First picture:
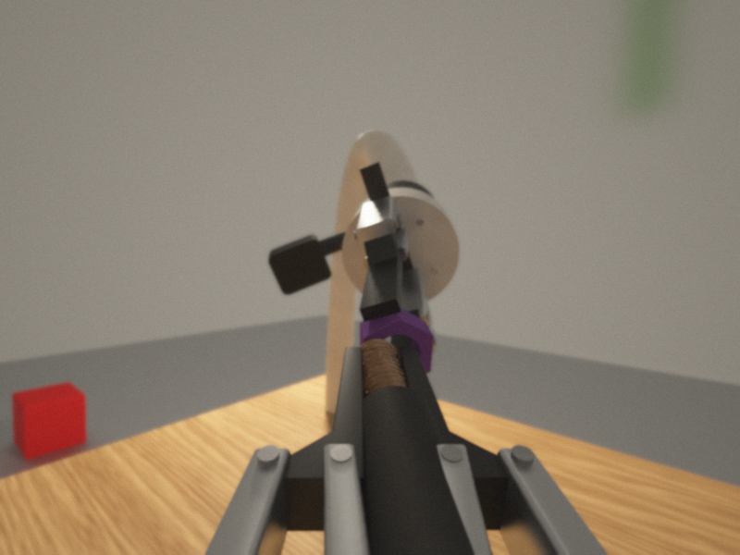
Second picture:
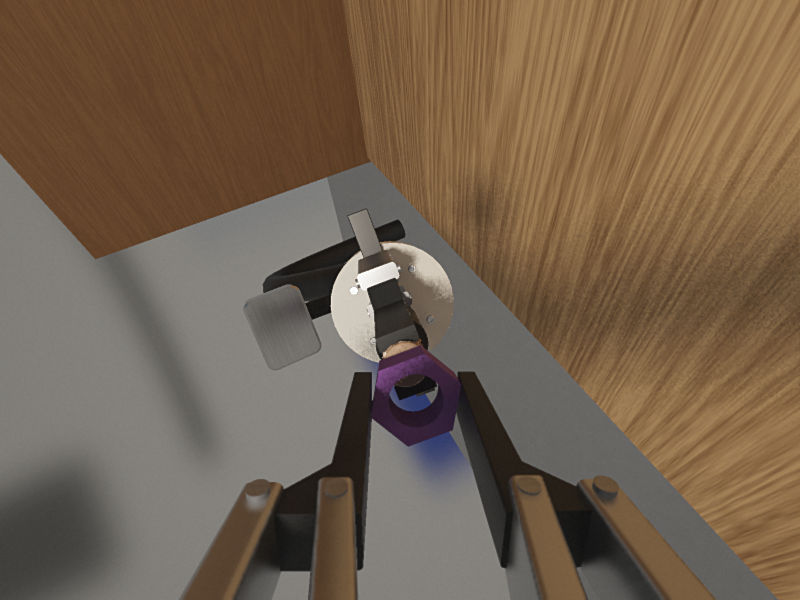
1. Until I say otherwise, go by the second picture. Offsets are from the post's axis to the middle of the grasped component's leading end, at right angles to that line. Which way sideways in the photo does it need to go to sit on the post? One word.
left
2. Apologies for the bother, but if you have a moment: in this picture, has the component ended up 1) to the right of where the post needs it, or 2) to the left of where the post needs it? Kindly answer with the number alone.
1
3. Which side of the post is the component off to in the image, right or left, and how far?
Right, 0.9 mm
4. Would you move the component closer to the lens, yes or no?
Yes
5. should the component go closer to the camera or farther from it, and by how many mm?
closer to the camera, 8.0 mm
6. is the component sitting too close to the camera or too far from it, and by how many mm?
too far from the camera, 8.0 mm
